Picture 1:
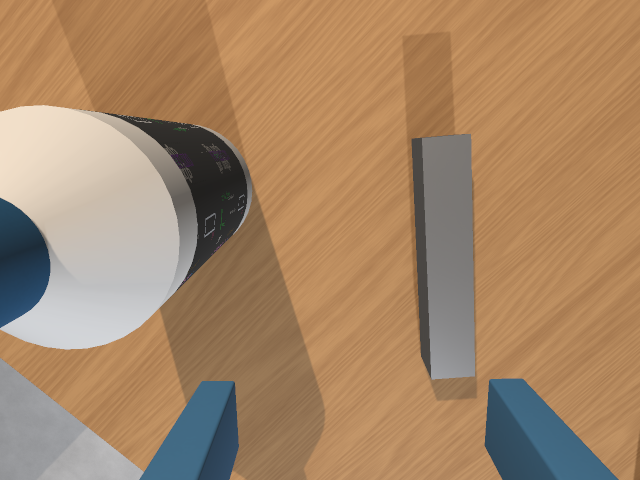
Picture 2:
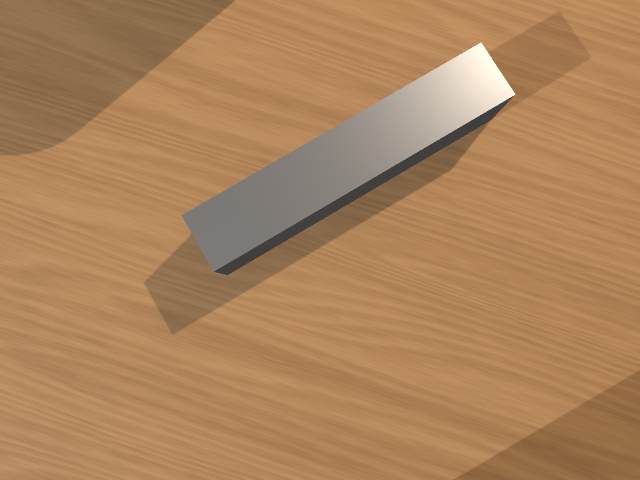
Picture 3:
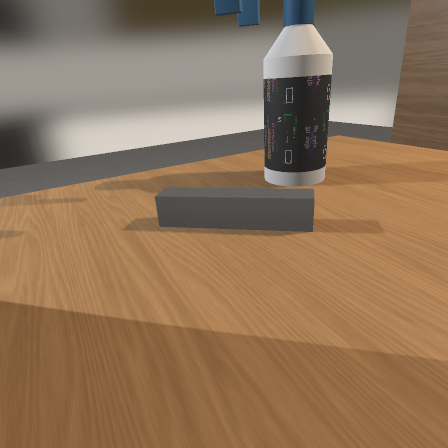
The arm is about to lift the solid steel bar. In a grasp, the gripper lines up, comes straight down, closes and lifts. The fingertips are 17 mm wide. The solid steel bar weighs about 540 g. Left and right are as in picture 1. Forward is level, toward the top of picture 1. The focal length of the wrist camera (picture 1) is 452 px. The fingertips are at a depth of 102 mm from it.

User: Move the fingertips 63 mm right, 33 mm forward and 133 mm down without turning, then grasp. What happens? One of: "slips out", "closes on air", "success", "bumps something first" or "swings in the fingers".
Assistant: success
